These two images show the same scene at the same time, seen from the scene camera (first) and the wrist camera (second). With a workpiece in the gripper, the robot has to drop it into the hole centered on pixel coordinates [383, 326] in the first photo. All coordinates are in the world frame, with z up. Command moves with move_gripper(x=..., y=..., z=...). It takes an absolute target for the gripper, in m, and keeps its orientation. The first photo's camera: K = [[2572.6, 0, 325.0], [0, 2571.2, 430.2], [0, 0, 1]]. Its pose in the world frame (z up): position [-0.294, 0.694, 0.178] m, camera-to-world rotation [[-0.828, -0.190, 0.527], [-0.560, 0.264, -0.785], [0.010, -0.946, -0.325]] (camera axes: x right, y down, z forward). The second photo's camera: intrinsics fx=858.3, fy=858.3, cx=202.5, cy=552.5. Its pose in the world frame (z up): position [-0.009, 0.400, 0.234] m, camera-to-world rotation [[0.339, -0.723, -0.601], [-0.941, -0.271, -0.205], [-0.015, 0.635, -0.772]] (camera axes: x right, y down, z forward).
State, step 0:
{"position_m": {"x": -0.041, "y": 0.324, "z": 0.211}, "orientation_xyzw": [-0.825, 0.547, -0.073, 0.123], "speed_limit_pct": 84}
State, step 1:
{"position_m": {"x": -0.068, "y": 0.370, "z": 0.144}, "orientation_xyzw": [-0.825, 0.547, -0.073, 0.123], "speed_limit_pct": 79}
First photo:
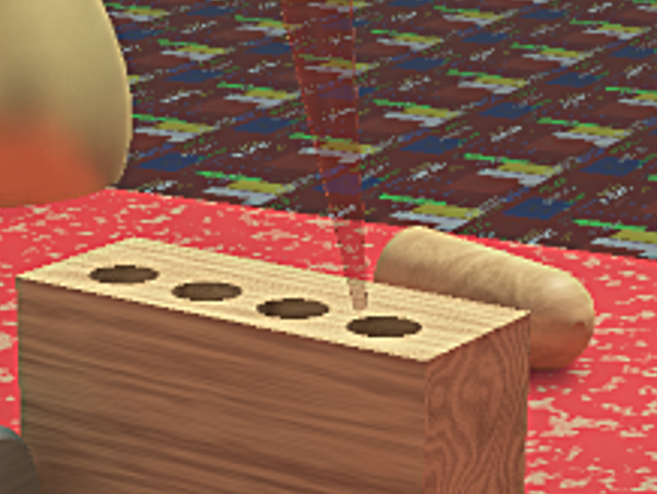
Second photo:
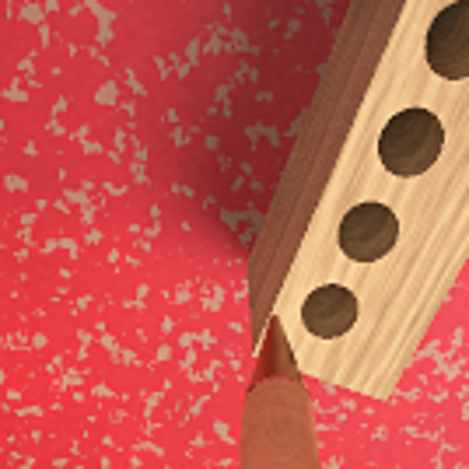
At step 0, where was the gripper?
{"x": -0.041, "y": 0.324, "z": 0.211}

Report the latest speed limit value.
79%

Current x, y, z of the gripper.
{"x": -0.068, "y": 0.370, "z": 0.144}
